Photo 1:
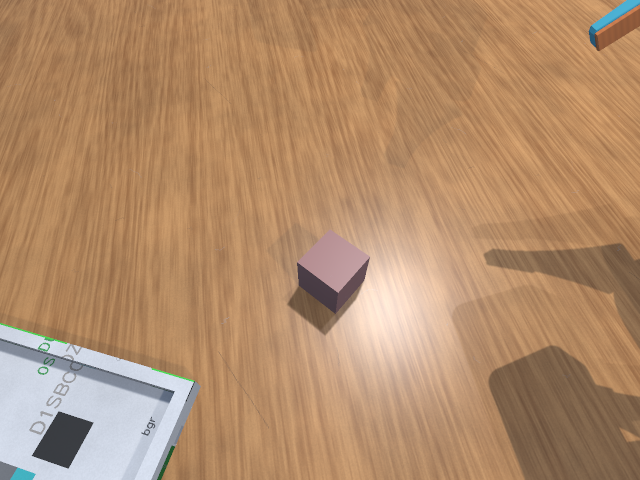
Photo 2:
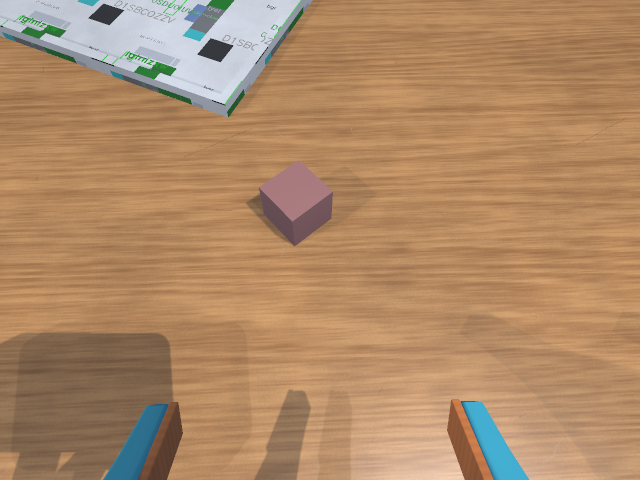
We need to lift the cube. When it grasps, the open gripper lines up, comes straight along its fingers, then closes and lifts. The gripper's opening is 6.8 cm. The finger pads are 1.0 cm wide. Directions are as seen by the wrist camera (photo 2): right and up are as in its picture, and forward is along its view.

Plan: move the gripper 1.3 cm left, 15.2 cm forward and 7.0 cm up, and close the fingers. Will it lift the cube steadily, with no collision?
Yes

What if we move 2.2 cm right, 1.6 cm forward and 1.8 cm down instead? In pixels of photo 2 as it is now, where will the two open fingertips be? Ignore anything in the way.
(275, 456) and (508, 453)
